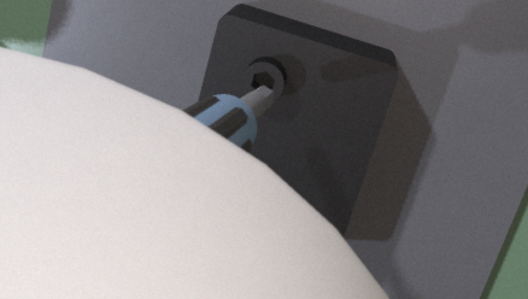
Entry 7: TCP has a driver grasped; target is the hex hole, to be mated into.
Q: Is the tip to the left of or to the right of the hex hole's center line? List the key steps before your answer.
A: Tip at (264, 96), hex hole at (262, 82)
Gap along the axis ≈ 13.9 mm
Pushed straight in, it lands at (269, 84)
Its miss has a component of 6.9 px right
Scale that way ≈ 3.5 px/mm
Offset = 6.9 / 3.5 = 2.0 mm
So: Right
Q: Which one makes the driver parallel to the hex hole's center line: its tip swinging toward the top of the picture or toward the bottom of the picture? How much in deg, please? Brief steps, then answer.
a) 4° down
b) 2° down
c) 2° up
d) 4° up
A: Tip at (264, 96)
30 mm back along its center line: (234, 119)
If it were straight, that would be at (248, 128)
The difference has a component of 8.6 px toward the top of the picture
At about 4.17 px/mm, that's 8.6 / 4.17 = 2.1 mm
Its rear end leans asin(2.1 / 30) = 4° that way, so its tip points toward the bottom of the picture
So: d
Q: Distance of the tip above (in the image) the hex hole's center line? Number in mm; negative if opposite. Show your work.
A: Tip at (264, 96), hex hole at (262, 82)
Gap along the axis ≈ 13.9 mm
Pushed straight in, it lands at (269, 84)
Its miss has a component of 1.9 px toward the bottom of the picture
Scale that way ≈ 3.45 px/mm
Offset = 1.9 / 3.45 = 0.6 mm
So: -0.6
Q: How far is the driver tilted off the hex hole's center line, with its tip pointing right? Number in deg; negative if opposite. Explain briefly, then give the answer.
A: Tip at (264, 96)
30 mm back along its center line: (234, 119)
If it were straight, that would be at (248, 128)
The difference has a component of 13.0 px left
At about 4.3 px/mm, that's 13.0 / 4.3 = 3.0 mm
Its rear end leans asin(3.0 / 30) = 6° that way, so its tip points right
So: 6
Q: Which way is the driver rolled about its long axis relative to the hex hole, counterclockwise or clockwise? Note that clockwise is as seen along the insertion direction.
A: Counterclockwise
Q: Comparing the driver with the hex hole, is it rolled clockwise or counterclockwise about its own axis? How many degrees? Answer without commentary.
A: Counterclockwise, 17°
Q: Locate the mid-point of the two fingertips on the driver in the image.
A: (147, 189)
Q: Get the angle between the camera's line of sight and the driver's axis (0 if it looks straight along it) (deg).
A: 16°
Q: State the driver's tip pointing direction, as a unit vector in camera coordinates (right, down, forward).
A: [0.15, -0.27, 0.95]
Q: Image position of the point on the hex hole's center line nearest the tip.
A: (256, 94)
